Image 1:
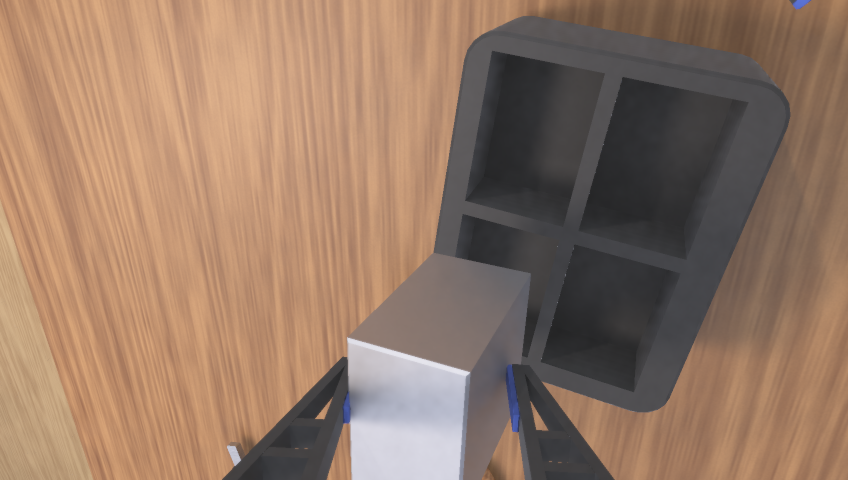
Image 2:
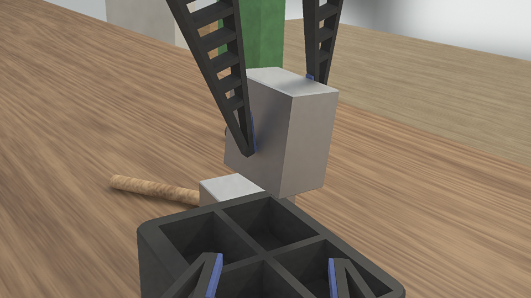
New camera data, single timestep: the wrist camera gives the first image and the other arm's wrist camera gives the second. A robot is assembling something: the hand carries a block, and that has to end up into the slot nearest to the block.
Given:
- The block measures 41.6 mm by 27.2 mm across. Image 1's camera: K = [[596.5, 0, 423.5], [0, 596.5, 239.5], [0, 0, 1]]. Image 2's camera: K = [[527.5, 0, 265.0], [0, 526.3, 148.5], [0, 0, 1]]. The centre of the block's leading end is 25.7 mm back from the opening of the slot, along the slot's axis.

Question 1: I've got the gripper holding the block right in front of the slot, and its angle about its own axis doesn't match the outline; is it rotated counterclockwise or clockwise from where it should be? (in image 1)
It's rotated 7° counterclockwise from where it should be.
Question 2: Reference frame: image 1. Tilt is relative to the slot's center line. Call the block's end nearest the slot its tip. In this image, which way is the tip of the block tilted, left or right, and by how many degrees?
Right, 5 degrees
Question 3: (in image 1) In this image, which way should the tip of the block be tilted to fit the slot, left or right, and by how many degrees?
Left, 5 degrees
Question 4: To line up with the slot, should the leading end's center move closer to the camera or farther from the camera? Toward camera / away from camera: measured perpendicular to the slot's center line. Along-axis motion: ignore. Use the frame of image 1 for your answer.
Farther
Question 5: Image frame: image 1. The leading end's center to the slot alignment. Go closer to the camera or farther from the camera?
Farther
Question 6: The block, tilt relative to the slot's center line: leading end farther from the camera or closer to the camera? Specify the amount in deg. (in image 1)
Farther, 1 deg
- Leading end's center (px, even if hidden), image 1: (476, 328)
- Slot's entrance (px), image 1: (496, 288)
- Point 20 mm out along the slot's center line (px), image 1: (480, 321)
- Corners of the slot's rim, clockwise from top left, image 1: (462, 213), (559, 240), (527, 357), (441, 329)
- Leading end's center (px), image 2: (271, 175)
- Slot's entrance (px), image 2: (268, 221)
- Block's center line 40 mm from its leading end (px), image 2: (282, 95)
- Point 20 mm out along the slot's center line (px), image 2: (270, 185)
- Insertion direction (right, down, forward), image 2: [-0.03, 0.92, 0.38]
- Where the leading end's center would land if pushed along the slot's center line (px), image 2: (269, 222)
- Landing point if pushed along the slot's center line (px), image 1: (497, 284)
